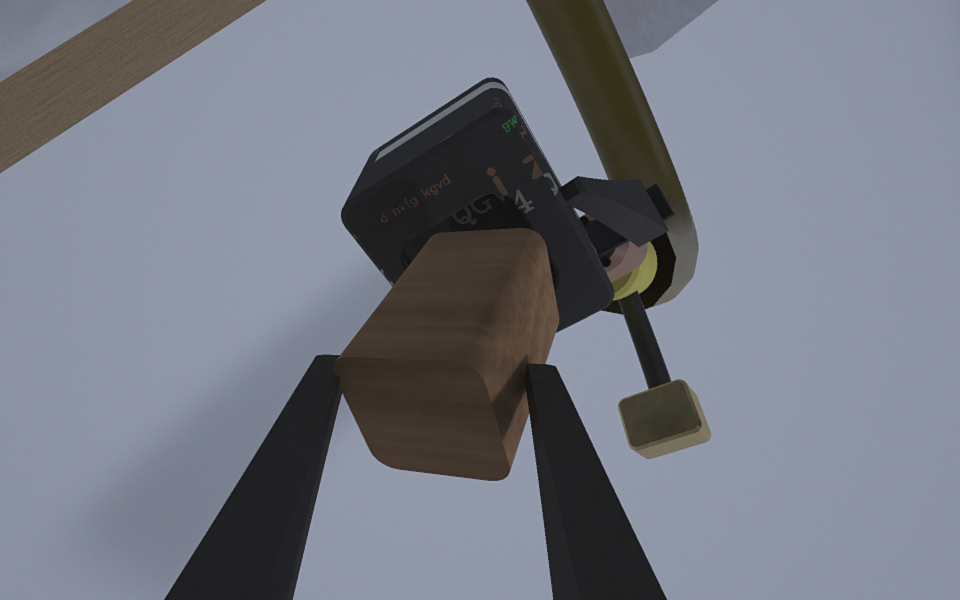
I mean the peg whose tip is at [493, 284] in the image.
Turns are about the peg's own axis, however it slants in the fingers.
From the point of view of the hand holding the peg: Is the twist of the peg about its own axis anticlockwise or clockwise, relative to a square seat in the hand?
anticlockwise
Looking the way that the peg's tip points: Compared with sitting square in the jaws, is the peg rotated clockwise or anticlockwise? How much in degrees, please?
anticlockwise, 18°
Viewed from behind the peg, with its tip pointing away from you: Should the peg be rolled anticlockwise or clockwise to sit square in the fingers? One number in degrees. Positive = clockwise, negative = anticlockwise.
18
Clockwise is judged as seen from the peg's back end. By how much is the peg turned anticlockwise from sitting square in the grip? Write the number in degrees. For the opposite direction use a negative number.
18
